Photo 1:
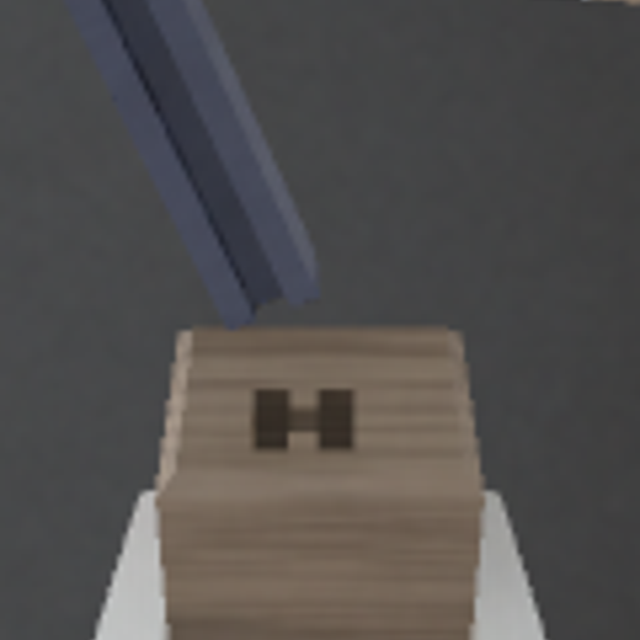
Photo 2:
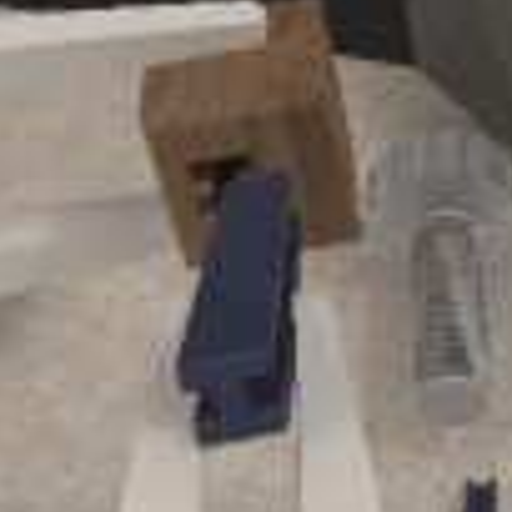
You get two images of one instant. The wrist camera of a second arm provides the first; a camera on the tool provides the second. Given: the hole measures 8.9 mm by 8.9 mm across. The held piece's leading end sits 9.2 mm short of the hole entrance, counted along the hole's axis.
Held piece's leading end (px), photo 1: (273, 293)
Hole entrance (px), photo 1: (303, 419)
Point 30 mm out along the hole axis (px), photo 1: (300, 97)
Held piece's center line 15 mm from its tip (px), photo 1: (204, 145)
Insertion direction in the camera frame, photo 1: [0.00, 0.79, 0.62]
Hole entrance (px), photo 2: (225, 184)
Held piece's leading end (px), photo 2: (264, 205)
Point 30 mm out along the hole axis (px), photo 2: (223, 338)
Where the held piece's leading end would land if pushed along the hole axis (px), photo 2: (263, 162)
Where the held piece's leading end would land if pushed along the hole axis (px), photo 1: (275, 381)
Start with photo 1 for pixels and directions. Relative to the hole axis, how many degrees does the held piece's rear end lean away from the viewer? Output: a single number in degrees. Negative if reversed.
1
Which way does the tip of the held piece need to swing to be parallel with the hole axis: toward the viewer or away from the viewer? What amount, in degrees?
1° away
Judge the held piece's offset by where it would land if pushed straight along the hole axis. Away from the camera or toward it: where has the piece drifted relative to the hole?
Away from it
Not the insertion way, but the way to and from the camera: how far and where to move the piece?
5.8 mm closer to the camera
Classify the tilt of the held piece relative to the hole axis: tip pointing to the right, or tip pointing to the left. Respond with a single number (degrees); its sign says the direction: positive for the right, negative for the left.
21
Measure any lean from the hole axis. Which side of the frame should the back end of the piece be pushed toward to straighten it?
Right
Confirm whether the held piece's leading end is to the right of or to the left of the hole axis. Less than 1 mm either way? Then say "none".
Left
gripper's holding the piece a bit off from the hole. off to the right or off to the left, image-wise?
to the left
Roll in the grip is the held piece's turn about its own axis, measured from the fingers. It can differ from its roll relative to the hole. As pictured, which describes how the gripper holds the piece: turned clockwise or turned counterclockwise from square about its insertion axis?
It's held turned counterclockwise from square.
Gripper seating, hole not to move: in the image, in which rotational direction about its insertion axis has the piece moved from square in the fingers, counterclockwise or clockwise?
Counterclockwise
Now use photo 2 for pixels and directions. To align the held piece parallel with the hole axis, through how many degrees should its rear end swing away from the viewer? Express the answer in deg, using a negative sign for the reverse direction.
21
